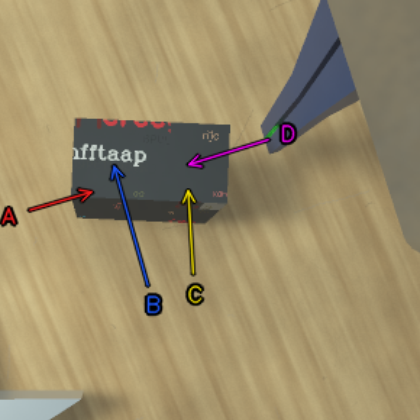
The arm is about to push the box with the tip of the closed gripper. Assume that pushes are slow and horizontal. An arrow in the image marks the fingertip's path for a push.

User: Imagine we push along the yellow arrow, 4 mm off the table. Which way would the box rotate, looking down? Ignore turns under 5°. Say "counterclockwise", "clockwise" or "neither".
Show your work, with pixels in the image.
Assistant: The push goes from (193, 273) to (188, 190).
In the image, it goes mostly up.
The center of mass is at (146, 175). Projected to the push's height, it's at (142, 186).
The push's line passes right of the center of mass.
Pushing up, right of the center of mass, turns it counterclockwise.
Answer: counterclockwise
